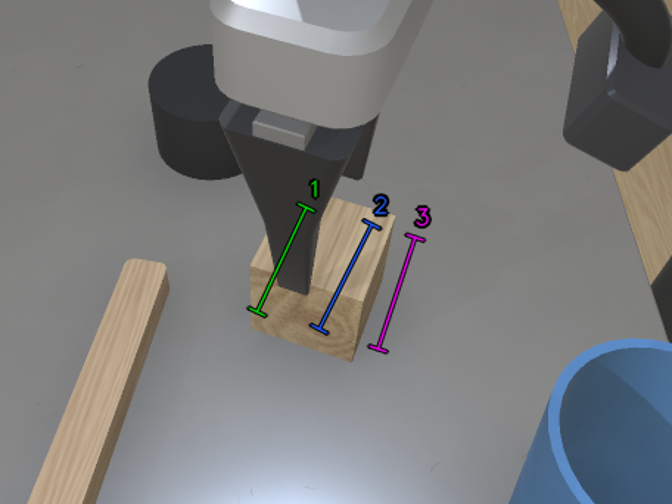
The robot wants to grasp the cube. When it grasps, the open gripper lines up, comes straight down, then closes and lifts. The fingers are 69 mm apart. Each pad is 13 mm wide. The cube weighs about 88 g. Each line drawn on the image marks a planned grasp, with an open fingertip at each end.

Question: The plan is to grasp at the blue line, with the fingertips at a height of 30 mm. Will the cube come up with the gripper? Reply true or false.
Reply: true
